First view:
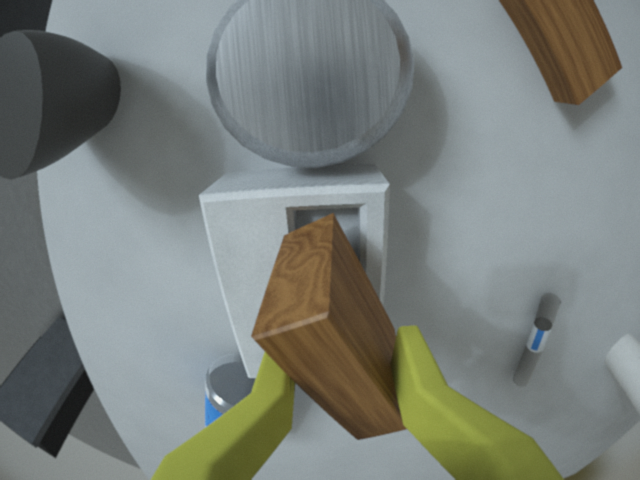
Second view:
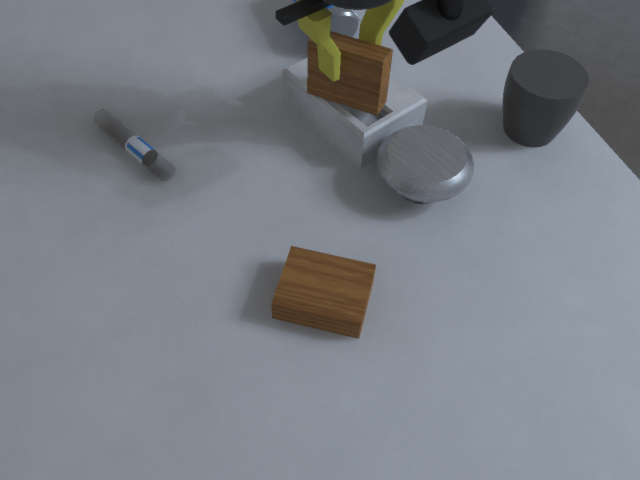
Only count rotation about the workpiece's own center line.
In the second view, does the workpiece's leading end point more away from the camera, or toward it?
away

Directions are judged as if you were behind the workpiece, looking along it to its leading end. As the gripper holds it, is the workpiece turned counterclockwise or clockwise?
counterclockwise
